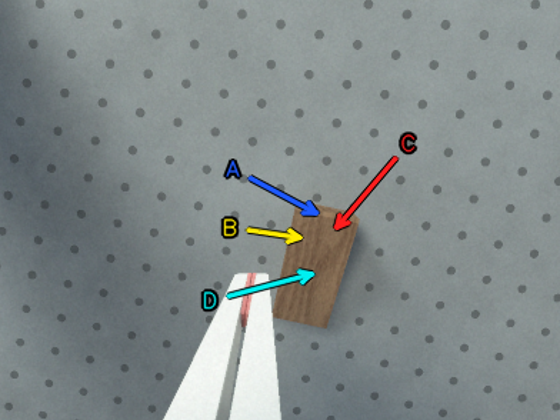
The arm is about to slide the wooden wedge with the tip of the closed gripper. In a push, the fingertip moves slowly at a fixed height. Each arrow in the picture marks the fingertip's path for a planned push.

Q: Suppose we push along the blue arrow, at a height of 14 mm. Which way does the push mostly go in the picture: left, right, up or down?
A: right

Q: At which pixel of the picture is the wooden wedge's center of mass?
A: (315, 253)

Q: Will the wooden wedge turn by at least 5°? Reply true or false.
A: true
